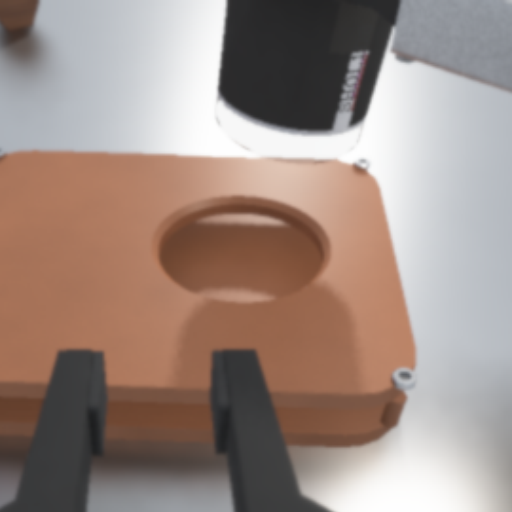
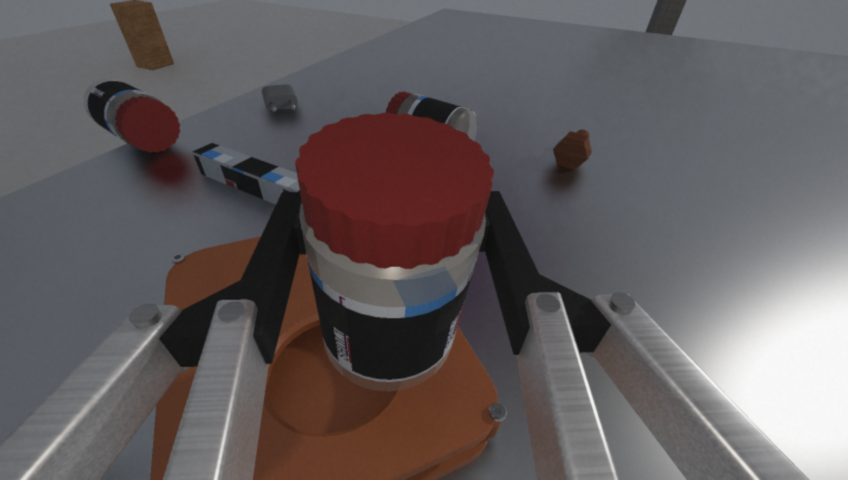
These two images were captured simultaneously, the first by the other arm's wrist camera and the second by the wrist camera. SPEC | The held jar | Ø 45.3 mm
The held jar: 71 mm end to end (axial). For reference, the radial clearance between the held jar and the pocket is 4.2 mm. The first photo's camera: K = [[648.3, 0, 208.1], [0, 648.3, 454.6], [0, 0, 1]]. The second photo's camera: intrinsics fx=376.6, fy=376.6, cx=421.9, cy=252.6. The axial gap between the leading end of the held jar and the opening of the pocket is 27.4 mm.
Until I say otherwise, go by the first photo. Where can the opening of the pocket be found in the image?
(241,244)

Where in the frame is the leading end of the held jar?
(286,129)

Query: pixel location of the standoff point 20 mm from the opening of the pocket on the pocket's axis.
(244,185)

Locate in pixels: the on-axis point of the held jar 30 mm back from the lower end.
(308,17)

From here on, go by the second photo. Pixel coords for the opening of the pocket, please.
(334,364)

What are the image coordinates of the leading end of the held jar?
(389,331)

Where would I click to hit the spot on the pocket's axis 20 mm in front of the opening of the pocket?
(327,335)

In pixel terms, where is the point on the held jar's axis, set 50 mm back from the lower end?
(393,229)

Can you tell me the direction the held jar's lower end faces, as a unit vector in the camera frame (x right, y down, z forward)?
[-0.09, 0.68, 0.73]

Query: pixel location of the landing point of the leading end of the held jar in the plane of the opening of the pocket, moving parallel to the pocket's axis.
(390,372)

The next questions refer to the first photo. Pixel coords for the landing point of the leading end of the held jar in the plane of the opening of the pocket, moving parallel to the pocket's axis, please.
(278,210)

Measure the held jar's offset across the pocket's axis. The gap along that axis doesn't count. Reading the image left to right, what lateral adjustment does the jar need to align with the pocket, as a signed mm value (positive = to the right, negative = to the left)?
-11.5 mm

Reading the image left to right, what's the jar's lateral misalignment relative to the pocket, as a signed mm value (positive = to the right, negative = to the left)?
+11.5 mm

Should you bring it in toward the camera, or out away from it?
In toward the camera
